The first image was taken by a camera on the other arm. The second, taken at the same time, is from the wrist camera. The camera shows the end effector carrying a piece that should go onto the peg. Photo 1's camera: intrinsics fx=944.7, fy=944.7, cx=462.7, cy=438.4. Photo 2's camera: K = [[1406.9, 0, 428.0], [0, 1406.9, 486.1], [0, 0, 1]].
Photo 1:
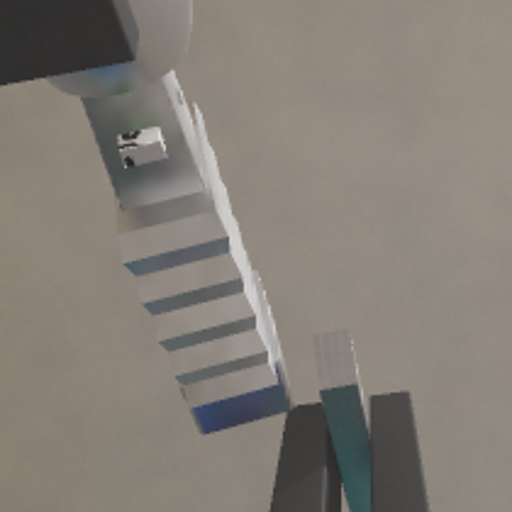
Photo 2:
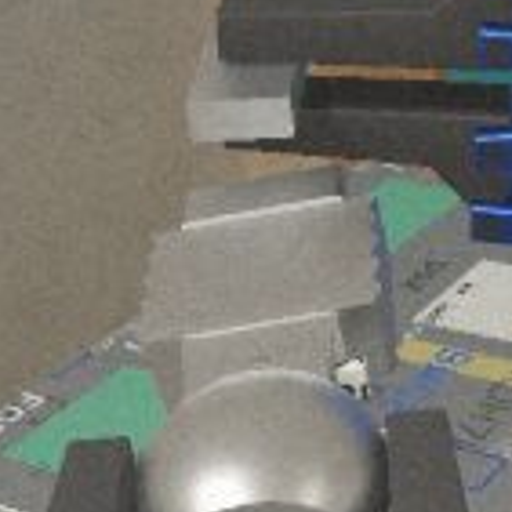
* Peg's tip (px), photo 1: (334, 358)
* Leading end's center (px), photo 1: (238, 373)
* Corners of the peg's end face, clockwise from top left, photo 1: (312, 334), (349, 328), (358, 383), (318, 390)
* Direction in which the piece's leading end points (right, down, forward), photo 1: [0.11, 0.68, 0.72]
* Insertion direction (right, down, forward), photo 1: [0.09, 0.74, 0.67]
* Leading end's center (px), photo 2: (274, 218)
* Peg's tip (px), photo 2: (240, 119)
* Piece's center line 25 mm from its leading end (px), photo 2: (270, 298)
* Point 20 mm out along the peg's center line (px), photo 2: (225, 175)
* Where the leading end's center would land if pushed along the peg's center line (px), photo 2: (276, 209)
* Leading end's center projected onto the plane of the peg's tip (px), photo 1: (243, 387)
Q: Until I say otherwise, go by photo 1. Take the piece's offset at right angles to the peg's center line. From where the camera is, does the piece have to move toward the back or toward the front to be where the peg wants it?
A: back
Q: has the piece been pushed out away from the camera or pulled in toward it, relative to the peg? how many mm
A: pulled in toward the camera, 1.8 mm
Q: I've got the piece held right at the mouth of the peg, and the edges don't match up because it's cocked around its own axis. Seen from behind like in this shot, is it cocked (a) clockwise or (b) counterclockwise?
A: b
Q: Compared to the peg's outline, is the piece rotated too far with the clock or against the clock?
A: against
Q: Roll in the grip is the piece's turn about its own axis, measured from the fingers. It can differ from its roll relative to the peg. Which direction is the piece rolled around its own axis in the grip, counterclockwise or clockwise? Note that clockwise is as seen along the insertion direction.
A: Counterclockwise
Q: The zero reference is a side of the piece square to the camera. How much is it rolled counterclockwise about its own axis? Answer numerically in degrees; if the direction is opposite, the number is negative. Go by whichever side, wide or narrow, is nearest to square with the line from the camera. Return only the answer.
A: -6
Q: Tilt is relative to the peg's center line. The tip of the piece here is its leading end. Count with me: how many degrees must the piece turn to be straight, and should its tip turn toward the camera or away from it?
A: 4 degrees, toward the camera.
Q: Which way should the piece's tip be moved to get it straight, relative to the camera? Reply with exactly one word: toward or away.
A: toward
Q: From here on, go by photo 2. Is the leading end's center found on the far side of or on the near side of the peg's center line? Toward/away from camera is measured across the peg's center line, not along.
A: Far side
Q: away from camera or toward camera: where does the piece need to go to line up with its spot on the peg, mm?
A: toward camera, 14.4 mm
